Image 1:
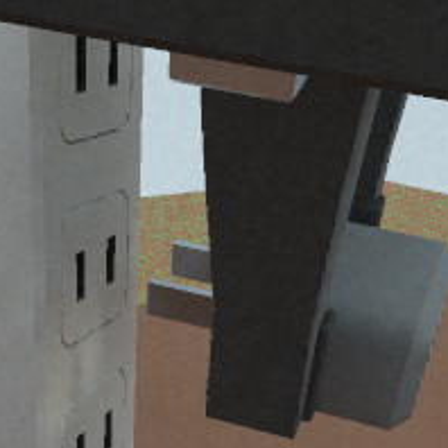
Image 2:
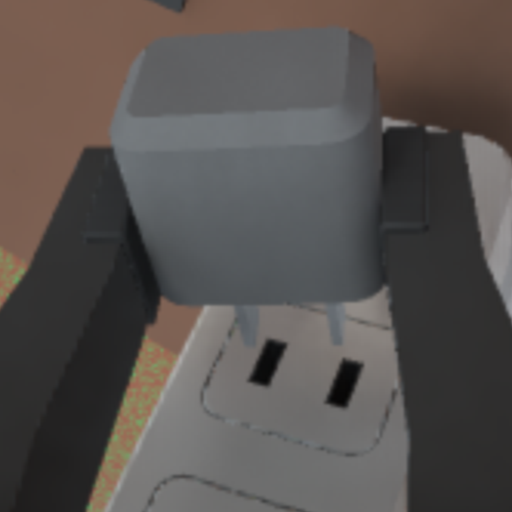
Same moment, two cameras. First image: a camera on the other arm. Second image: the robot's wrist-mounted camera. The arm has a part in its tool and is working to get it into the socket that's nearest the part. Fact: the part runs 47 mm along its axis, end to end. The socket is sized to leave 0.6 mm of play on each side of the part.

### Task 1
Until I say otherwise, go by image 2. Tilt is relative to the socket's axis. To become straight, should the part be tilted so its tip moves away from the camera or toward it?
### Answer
It should be tilted so its tip moves away from the camera.
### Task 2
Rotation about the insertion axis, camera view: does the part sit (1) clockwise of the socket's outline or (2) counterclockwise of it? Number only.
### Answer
2
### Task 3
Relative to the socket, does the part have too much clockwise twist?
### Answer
No.
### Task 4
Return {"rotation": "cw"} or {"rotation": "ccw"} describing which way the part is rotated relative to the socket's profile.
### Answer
{"rotation": "ccw"}
